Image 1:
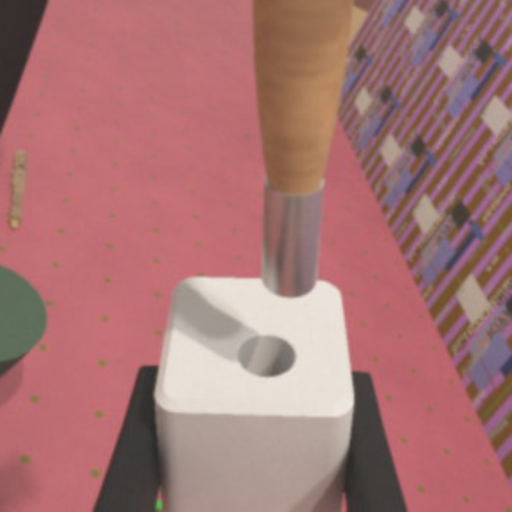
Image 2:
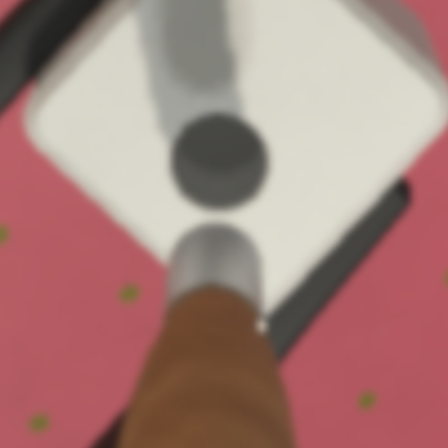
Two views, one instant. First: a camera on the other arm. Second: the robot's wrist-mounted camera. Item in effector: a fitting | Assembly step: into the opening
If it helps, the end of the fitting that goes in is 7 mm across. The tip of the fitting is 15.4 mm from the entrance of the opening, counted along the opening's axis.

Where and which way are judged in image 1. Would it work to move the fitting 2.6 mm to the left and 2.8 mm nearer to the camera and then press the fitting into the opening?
No. That move goes the wrong way. Shift the fitting 2.6 mm to the left and 2.8 mm further from the camera. Then slide it straight in.
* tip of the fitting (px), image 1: (289, 280)
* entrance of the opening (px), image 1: (266, 354)
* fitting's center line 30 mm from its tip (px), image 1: (299, 61)
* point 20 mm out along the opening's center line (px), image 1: (270, 236)
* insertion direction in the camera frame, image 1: [-0.02, 0.89, 0.45]
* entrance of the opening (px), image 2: (219, 162)
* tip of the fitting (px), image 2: (215, 266)
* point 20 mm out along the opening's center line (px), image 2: (216, 234)
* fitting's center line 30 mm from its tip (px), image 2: (209, 417)
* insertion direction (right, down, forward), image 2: [0.03, -0.05, 1.00]
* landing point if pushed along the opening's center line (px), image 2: (217, 208)
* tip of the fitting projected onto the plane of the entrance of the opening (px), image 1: (284, 370)
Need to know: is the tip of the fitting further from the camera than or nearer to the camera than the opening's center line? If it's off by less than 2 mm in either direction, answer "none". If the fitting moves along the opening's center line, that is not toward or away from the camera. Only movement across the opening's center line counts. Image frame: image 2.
further
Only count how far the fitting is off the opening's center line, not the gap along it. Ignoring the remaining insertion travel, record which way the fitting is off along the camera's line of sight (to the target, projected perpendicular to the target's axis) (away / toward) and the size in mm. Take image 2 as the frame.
Away, 3.8 mm
